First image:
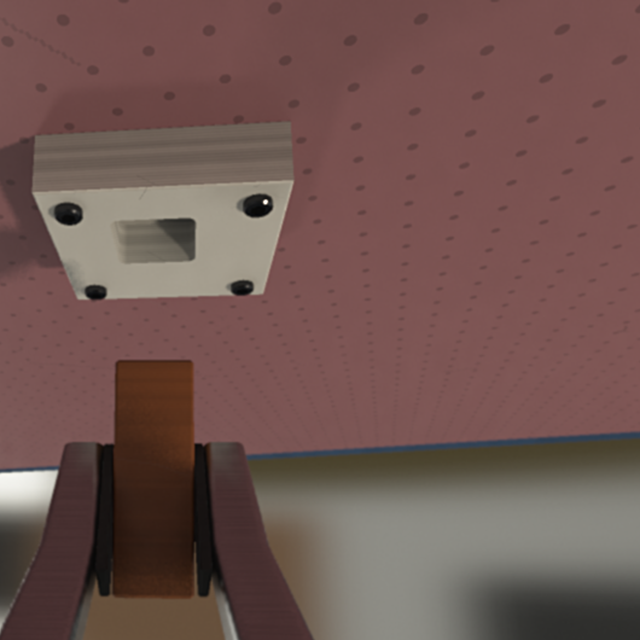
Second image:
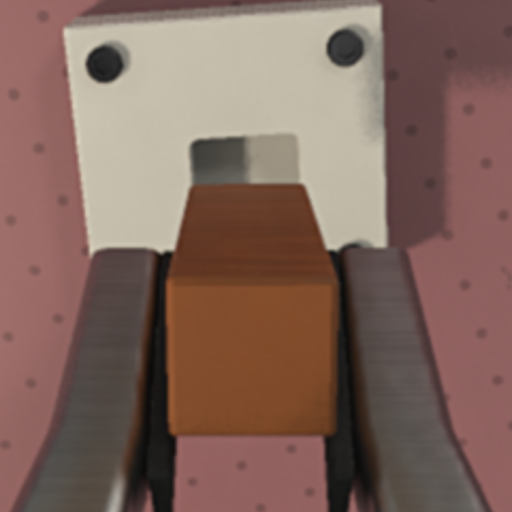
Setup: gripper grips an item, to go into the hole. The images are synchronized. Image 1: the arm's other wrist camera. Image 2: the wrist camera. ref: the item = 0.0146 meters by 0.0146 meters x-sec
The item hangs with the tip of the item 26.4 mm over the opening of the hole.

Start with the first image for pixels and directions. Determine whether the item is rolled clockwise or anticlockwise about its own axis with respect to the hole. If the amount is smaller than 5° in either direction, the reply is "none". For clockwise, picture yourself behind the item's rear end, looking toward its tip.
none

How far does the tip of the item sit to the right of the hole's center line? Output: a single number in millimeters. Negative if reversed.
0

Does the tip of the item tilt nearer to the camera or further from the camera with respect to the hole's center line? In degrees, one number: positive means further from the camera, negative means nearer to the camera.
-6

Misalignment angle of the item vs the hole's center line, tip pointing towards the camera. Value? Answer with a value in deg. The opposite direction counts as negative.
6

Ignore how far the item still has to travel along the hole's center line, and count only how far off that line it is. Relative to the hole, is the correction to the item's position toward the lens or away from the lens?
Toward the lens

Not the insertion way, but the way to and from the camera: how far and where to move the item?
1 mm closer to the camera

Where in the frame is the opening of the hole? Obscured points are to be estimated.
(154, 242)

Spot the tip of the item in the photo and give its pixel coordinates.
(154, 367)

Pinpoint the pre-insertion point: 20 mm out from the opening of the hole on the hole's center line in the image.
(154, 334)

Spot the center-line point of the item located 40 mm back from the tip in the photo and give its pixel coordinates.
(152, 576)

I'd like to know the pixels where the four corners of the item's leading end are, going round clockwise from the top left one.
(118, 359), (190, 359), (186, 375), (122, 375)

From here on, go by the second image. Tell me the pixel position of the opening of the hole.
(247, 189)

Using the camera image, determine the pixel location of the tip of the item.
(247, 239)

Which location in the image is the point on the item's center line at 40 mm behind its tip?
(251, 348)

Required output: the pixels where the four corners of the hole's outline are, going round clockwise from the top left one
(187, 139), (299, 132), (304, 238), (196, 244)

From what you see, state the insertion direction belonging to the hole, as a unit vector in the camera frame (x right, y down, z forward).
[0.02, -0.32, 0.95]

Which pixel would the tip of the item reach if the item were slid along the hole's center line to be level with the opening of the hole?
(246, 181)

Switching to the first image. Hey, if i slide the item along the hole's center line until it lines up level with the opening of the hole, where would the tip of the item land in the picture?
(154, 245)
